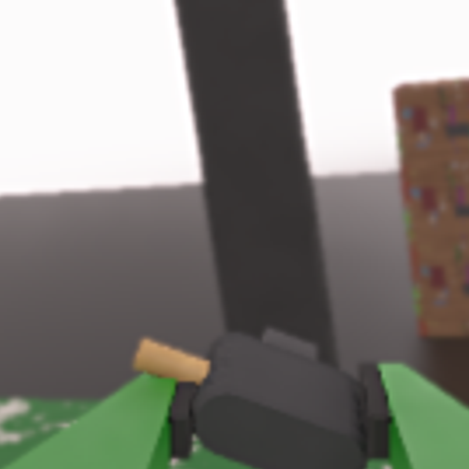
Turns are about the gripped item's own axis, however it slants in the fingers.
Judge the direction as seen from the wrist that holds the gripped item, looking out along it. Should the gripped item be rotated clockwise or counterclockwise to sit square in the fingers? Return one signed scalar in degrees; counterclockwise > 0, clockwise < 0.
20.7
